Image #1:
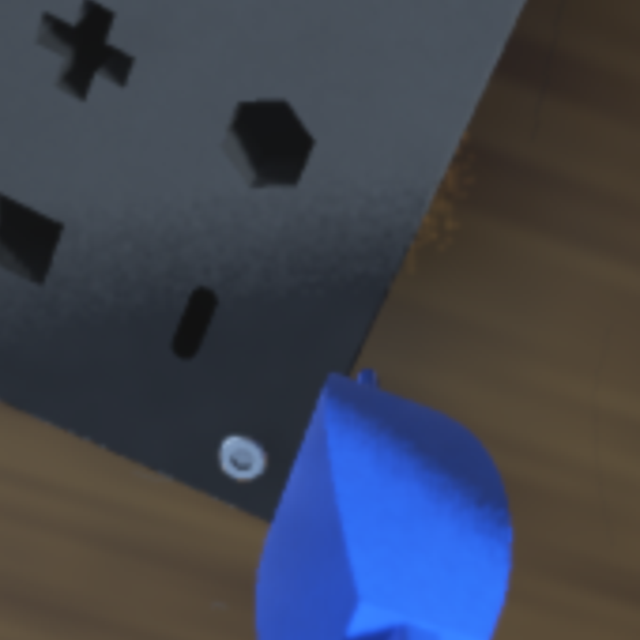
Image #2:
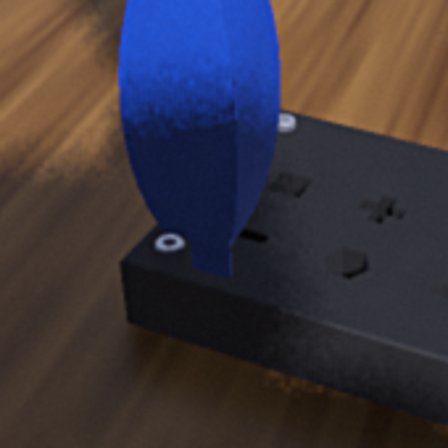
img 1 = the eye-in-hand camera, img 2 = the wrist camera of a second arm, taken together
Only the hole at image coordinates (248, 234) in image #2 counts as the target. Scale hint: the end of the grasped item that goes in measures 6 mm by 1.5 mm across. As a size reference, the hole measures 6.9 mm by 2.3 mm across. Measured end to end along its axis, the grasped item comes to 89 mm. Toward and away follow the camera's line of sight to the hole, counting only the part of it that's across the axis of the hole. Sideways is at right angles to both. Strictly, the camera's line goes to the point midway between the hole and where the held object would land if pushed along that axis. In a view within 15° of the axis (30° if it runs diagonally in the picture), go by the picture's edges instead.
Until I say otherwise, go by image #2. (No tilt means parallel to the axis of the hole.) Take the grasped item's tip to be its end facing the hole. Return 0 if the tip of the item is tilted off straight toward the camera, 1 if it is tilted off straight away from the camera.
1
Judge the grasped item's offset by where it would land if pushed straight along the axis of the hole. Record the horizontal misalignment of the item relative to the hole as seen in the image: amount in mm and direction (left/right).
5.6 mm left
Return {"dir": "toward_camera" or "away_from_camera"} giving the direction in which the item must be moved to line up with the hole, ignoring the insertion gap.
{"dir": "away_from_camera"}
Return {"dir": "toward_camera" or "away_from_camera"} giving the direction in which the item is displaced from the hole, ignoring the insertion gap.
{"dir": "toward_camera"}
